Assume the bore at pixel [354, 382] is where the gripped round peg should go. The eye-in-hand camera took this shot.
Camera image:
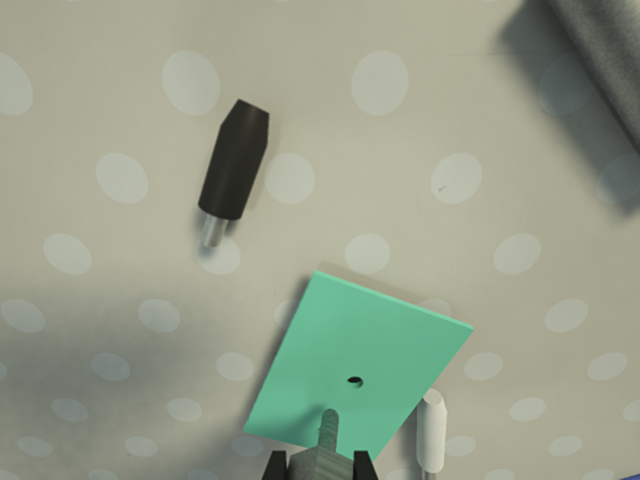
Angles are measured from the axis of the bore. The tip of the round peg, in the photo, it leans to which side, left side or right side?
right
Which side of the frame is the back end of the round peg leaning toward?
Left
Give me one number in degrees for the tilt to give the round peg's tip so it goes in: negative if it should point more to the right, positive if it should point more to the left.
+9°
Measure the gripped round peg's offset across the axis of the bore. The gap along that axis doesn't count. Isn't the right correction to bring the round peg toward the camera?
Yes
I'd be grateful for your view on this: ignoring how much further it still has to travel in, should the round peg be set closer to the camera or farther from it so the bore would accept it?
closer
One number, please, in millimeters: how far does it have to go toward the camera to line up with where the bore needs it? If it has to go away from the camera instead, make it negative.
+7.2 mm
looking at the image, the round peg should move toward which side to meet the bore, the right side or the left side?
the right side
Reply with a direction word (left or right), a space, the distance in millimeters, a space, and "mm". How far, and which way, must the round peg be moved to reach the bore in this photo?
right 8.8 mm
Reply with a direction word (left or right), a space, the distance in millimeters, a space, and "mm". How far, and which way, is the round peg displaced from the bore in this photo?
left 8.8 mm
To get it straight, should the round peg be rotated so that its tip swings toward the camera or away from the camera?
Toward the camera
